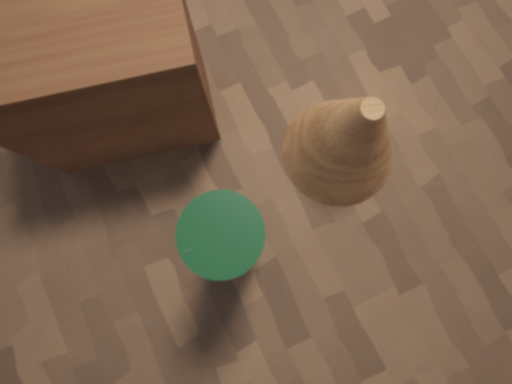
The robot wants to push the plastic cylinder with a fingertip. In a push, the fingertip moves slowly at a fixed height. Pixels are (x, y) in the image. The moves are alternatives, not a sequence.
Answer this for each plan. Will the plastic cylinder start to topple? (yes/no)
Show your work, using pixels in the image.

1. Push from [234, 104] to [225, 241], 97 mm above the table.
Center of mass: [233, 239]
The push is 97 mm up, and the edge of the base is 15 mm past the center of mass.
Tipping takes table friction over about 0.2, and most tables have more.
Answer: yes

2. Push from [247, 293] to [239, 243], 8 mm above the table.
Center of mass: [233, 239]
The push is 8 mm up, and the edge of the base is 15 mm past the center of mass.
Tipping takes table friction over about 1.9, and most tables have less.
Answer: no
